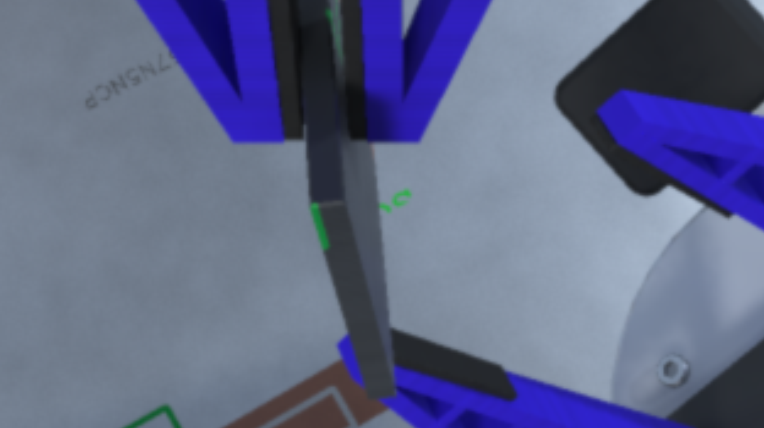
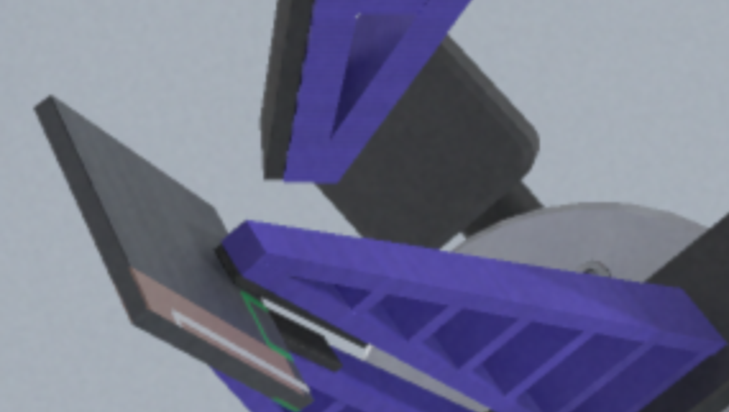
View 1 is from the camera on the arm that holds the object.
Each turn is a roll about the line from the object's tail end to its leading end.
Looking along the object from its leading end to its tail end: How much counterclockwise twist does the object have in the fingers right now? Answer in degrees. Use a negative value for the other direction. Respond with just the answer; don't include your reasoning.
-5.2
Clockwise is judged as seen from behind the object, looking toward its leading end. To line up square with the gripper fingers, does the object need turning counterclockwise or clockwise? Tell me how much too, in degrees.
clockwise, 5.2°
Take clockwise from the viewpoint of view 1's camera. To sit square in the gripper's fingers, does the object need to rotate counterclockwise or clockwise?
clockwise
